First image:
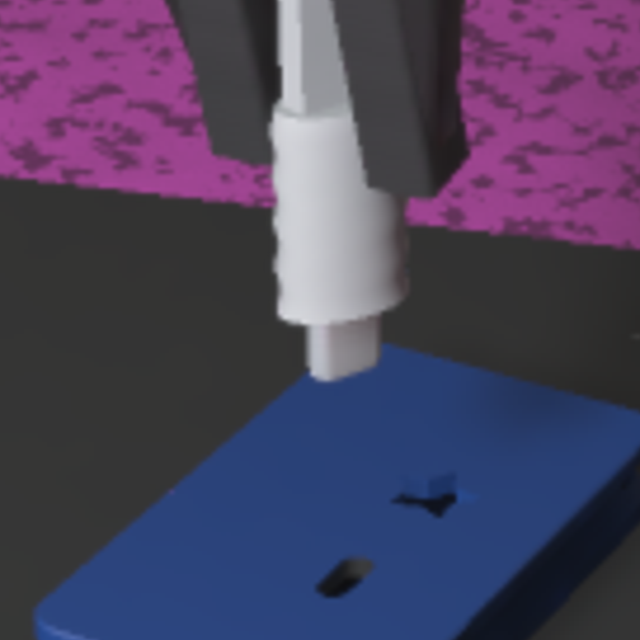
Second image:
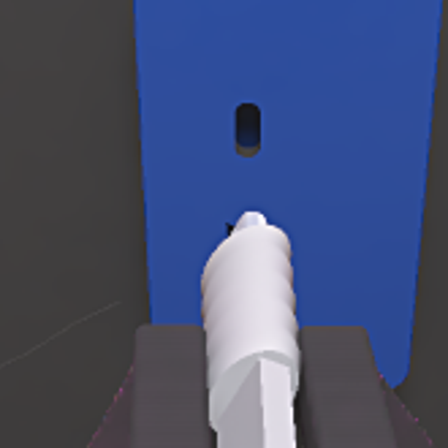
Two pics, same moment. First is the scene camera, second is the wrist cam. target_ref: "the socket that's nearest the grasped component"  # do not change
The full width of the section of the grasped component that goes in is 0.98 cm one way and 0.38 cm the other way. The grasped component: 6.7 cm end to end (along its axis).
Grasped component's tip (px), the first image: (346, 368)
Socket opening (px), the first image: (344, 577)
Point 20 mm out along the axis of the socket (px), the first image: (345, 434)
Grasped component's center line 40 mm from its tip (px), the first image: (336, 56)
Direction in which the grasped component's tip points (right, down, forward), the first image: [0.06, 0.93, 0.37]
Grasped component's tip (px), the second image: (243, 233)
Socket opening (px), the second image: (247, 130)
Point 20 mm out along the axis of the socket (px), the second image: (244, 199)
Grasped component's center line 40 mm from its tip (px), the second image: (253, 423)
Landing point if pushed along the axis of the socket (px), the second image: (247, 130)
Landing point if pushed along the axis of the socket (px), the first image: (344, 576)
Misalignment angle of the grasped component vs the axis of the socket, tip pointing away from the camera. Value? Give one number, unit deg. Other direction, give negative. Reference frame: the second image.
-2
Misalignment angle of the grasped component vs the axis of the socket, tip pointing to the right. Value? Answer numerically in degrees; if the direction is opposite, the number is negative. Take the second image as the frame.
-3
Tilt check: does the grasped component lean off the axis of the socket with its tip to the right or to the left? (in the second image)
Left
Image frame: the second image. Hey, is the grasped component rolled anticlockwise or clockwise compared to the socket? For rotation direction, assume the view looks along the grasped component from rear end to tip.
Clockwise
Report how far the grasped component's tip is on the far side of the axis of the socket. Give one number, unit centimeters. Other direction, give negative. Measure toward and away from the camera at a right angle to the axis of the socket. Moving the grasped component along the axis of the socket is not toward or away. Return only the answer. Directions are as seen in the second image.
0.00
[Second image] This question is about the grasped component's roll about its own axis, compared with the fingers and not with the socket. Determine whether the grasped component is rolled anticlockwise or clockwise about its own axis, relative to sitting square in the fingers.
Clockwise
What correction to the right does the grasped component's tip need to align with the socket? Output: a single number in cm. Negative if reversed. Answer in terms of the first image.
0.00
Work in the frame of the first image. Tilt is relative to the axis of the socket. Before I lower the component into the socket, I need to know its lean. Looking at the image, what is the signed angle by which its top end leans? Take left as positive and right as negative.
2°
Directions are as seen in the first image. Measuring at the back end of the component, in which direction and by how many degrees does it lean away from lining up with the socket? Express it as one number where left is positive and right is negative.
+2°
